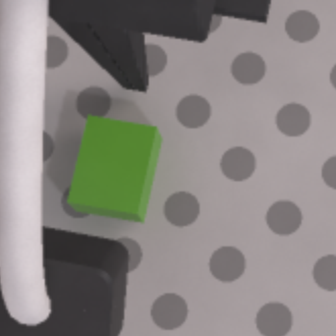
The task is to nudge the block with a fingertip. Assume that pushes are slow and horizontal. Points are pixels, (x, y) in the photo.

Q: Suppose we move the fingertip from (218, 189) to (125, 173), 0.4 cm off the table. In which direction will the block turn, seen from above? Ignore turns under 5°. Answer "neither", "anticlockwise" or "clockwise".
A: neither
